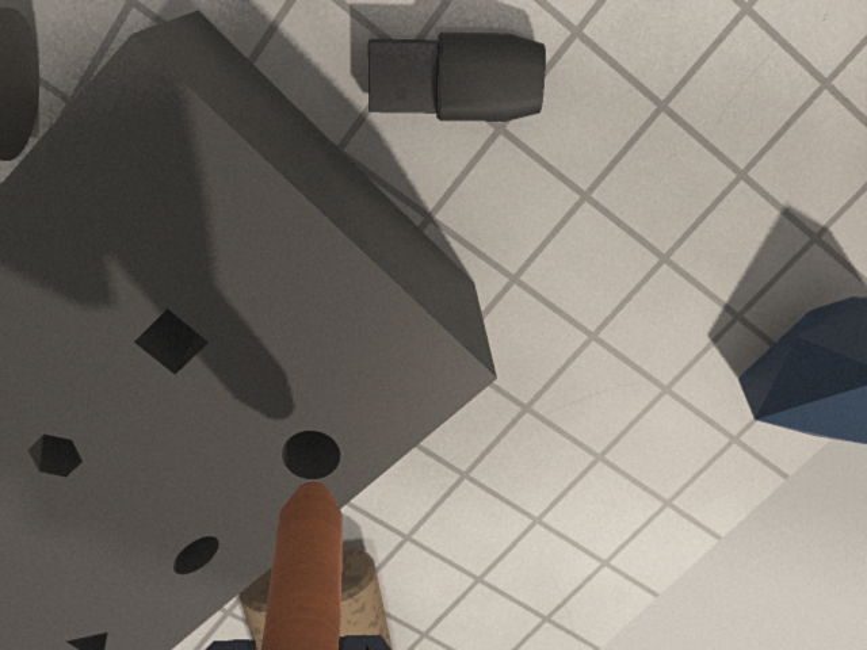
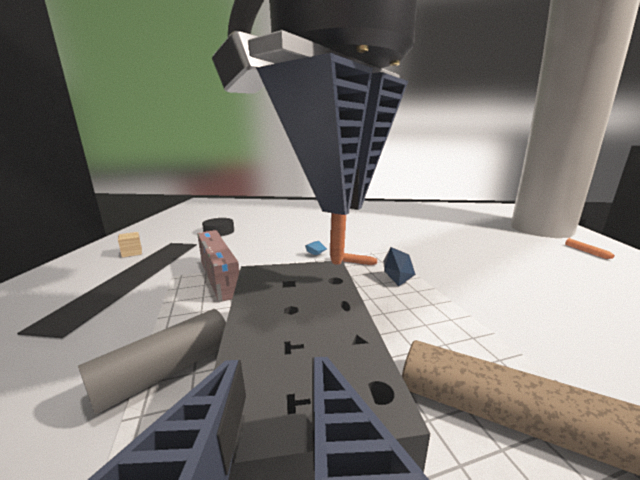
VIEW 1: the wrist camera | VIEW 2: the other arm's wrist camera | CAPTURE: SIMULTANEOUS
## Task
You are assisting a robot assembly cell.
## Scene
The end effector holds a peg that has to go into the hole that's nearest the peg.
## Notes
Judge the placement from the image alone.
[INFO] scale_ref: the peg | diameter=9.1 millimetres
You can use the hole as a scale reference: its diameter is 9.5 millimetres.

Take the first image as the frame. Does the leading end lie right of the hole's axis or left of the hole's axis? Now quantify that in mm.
1 mm right

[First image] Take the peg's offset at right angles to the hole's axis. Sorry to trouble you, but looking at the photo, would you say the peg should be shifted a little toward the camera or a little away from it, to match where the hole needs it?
away
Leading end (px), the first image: [312, 496]
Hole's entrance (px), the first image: [311, 455]
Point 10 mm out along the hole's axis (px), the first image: [305, 492]
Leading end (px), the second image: [336, 262]
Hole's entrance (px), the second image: [335, 281]
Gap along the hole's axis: 12 mm
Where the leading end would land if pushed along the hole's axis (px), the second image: [336, 280]
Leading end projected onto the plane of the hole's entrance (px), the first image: [319, 452]
